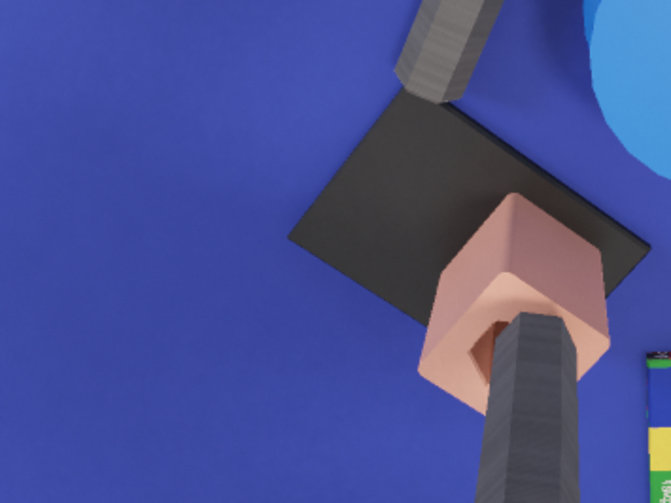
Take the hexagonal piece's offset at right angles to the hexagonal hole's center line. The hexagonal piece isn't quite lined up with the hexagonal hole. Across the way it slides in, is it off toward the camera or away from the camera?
toward
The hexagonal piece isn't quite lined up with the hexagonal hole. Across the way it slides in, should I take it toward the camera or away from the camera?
away
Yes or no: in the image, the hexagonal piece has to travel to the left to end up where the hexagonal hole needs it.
Yes
